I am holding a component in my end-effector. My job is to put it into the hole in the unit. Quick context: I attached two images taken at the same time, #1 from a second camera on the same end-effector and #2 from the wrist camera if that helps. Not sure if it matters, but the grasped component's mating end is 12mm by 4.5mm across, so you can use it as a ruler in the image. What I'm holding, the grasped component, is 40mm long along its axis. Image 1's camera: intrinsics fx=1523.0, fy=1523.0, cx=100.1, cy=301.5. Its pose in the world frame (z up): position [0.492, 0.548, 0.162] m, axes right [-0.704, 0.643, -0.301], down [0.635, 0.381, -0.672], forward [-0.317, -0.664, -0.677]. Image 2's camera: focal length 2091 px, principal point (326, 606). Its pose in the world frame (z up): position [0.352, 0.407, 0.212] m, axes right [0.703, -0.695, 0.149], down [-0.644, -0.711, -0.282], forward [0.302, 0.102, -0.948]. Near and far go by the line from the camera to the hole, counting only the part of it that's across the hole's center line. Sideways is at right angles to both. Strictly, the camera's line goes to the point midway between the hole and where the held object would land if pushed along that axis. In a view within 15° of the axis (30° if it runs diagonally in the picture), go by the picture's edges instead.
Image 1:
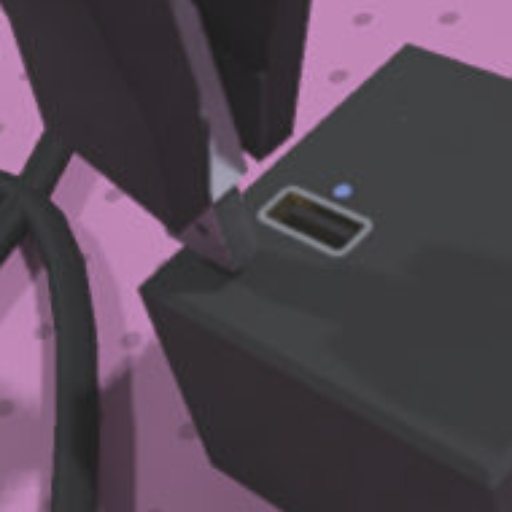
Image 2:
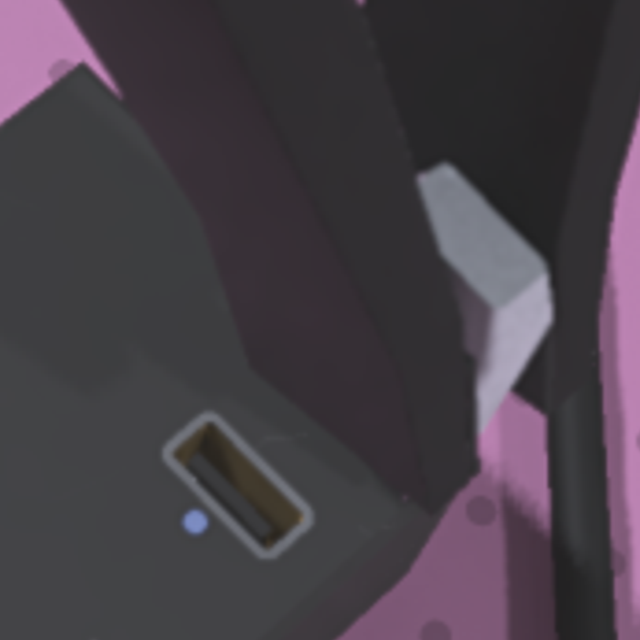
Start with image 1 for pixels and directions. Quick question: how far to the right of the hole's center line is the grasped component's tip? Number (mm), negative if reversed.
-12.3
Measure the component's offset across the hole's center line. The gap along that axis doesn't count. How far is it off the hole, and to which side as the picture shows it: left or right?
12.3 mm to the left
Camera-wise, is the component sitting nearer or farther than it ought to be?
nearer
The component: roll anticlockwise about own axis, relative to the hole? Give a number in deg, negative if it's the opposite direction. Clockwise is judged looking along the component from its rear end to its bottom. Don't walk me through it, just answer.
-2
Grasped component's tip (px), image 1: (212, 243)
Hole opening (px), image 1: (314, 220)
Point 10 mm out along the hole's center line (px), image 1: (296, 159)
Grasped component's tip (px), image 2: (373, 440)
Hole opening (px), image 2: (238, 485)
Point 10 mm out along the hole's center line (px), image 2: (250, 445)
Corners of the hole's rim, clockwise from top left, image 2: (169, 453), (209, 418), (306, 517), (266, 553)
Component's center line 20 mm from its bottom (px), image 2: (416, 351)
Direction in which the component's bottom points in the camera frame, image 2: [-0.15, 0.28, 0.95]
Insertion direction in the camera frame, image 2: [-0.15, 0.28, 0.95]
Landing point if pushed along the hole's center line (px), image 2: (368, 452)
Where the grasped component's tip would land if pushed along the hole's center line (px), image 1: (219, 261)
